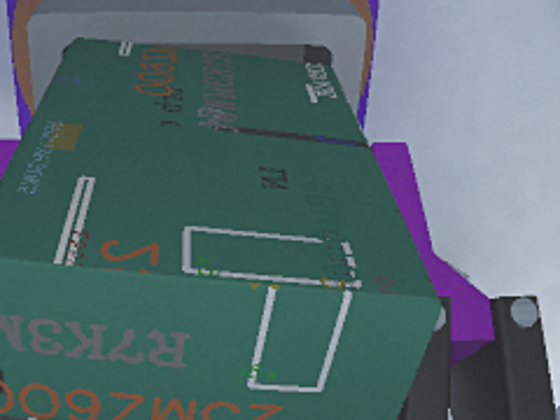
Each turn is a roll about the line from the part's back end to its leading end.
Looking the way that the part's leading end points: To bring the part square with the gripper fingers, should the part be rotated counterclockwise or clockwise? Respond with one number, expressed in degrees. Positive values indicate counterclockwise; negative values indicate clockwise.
6
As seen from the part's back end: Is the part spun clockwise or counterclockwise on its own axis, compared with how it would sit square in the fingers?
clockwise
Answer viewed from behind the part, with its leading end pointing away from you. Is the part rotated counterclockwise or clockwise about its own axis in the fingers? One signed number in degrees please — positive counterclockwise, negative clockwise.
-6
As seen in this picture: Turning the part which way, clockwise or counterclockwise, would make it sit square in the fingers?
counterclockwise
